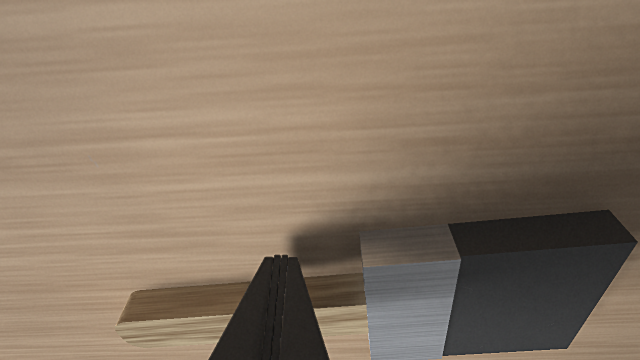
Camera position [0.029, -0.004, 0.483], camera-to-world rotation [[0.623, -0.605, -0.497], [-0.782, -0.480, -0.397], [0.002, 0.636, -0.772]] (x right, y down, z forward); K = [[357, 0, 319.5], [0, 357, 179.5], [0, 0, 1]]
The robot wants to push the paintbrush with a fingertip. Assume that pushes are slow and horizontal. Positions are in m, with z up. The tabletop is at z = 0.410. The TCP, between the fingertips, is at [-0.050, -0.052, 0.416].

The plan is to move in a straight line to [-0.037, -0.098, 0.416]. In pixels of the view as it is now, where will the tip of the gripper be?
[415, 304]

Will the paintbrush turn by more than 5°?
No

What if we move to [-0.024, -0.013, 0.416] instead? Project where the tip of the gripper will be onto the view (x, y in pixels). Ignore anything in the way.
[208, 152]
